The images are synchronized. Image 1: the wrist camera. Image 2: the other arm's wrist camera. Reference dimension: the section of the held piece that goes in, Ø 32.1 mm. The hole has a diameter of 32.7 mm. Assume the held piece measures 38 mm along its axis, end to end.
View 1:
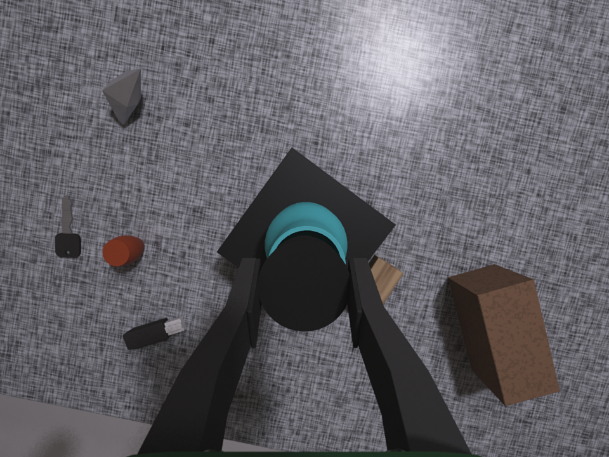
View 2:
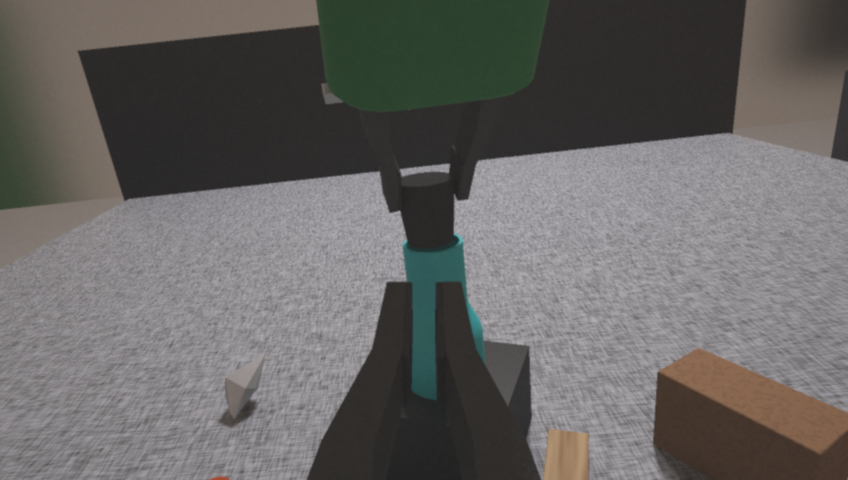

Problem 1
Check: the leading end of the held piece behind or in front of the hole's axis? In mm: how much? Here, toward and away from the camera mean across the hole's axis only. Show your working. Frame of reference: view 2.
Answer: Leading end at (430, 239), hole at (432, 241)
Gap along the axis ≈ 1.5 mm
Pushed straight in, it lands at (430, 242)
Its miss has a component of 0.1 px toward the viewer
Scale that way ≈ 0.58 px/mm
Offset = 0.1 / 0.58 = 0.2 mm
Answer: 0.2 mm in front

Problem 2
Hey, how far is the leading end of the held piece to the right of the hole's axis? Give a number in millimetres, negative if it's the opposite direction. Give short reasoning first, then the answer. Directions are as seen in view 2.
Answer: Leading end at (430, 239), hole at (432, 241)
Gap along the axis ≈ 1.5 mm
Pushed straight in, it lands at (430, 242)
Its miss has a component of 1.7 px to the left
Scale that way ≈ 1.66 px/mm
Offset = 1.7 / 1.66 = 1.0 mm
Answer: -1.0
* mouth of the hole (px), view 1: (306, 264)
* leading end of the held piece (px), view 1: (304, 265)
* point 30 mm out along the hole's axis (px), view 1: (307, 280)
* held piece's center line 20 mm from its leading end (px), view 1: (304, 275)
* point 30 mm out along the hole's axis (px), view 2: (427, 193)
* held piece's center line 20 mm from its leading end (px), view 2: (427, 208)
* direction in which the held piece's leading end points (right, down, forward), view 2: [0.10, 0.93, 0.34]
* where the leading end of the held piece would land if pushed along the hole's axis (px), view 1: (304, 264)
